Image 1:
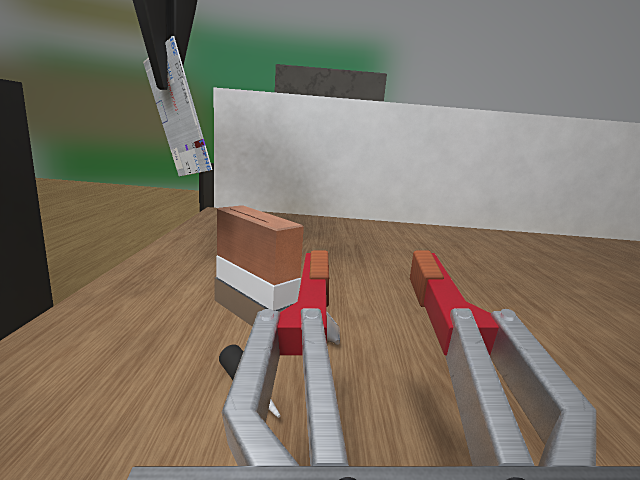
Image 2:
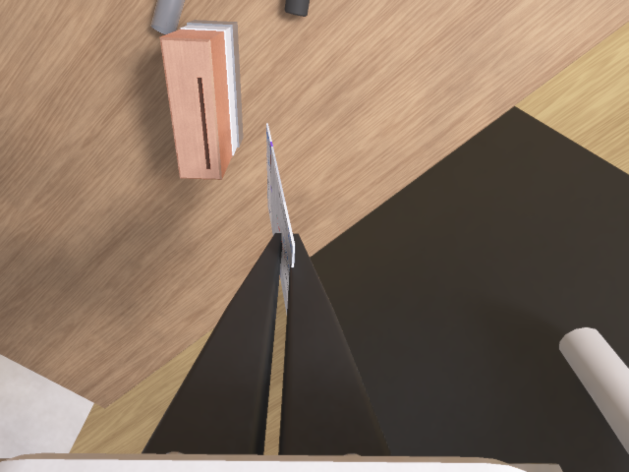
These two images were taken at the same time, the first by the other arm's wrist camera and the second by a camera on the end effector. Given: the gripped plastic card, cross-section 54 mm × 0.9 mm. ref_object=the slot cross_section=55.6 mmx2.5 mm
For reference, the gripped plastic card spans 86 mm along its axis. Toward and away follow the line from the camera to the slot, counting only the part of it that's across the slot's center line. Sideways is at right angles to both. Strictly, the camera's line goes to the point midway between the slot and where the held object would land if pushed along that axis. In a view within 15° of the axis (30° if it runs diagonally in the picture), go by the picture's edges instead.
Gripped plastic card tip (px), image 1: (194, 173)
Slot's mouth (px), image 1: (247, 214)
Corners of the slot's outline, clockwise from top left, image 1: (228, 208), (230, 208), (269, 222), (267, 222)
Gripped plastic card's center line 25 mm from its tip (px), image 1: (184, 139)
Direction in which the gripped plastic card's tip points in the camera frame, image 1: [0.21, 0.94, 0.26]
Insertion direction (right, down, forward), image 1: [-0.08, 0.96, 0.28]
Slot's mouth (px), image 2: (204, 126)
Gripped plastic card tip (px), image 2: (267, 167)
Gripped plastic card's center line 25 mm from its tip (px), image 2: (273, 196)
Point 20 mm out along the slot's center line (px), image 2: (196, 137)
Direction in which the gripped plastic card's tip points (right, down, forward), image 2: [-0.19, -0.70, 0.69]
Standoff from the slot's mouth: 33.7 mm
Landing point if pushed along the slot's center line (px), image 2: (272, 146)
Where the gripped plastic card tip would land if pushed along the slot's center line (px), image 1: (195, 217)
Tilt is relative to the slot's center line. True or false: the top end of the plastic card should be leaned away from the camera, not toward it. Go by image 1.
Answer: False
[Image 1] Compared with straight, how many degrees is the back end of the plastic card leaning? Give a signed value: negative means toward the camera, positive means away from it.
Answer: +5.3°
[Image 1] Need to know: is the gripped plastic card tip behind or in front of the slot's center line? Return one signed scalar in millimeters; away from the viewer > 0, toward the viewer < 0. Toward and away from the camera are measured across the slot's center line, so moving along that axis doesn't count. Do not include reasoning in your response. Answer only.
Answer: -11.8
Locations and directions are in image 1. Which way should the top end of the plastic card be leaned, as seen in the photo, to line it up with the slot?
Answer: Right
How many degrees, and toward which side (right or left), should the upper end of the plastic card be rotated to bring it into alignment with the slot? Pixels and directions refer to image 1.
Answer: 15.8° to the right
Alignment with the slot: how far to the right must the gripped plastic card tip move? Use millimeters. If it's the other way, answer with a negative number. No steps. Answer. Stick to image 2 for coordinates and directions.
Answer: -41.6
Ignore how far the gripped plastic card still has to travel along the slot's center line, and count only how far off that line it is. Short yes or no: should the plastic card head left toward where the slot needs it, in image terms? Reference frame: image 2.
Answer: Yes
